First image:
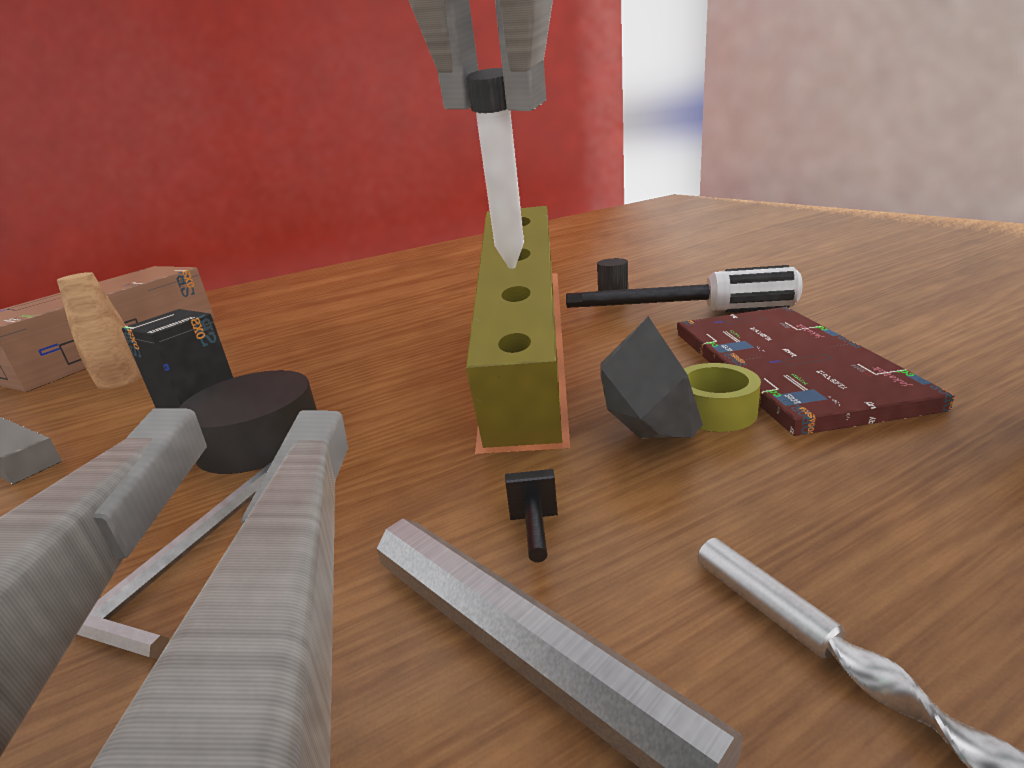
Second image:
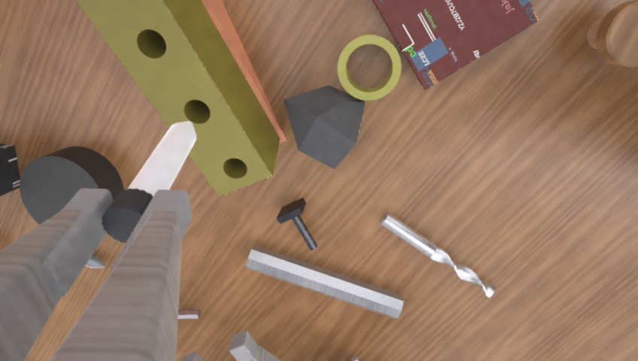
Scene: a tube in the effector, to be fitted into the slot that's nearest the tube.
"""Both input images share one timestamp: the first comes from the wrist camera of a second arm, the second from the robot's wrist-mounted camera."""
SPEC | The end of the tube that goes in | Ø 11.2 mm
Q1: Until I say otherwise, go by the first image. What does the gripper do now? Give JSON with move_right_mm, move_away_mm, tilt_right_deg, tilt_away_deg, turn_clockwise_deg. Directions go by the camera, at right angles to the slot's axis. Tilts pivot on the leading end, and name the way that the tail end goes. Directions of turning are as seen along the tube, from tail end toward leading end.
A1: {"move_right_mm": 0.2, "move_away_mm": 0.0, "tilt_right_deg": 0, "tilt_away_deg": 0, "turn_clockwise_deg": 0}
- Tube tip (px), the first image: (512, 266)
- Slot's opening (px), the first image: (516, 293)
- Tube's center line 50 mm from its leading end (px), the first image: (495, 132)
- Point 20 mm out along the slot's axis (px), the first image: (510, 248)
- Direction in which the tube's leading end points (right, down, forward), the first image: [0.11, 0.74, 0.66]
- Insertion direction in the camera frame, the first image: [0.11, 0.75, 0.66]
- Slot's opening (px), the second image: (197, 111)
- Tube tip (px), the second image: (189, 124)
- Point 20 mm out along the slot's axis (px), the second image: (184, 132)
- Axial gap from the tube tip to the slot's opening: 12 mm
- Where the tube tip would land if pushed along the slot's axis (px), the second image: (196, 112)
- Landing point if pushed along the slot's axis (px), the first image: (515, 293)
